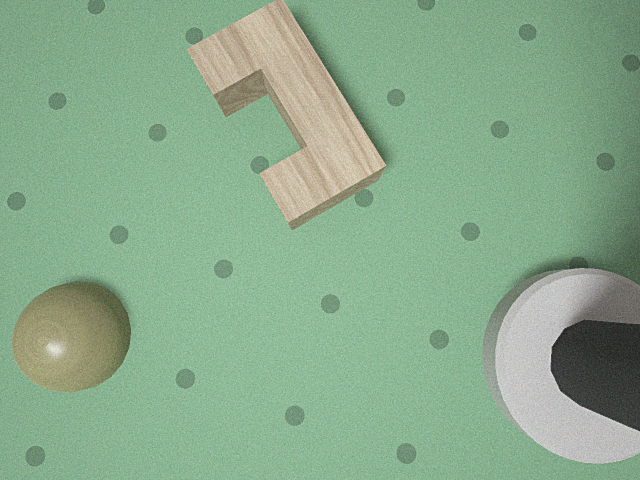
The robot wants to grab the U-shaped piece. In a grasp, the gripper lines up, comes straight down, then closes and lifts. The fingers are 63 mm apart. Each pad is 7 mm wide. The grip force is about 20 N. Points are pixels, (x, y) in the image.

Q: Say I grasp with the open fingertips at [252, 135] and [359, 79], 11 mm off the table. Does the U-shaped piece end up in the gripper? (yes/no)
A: yes
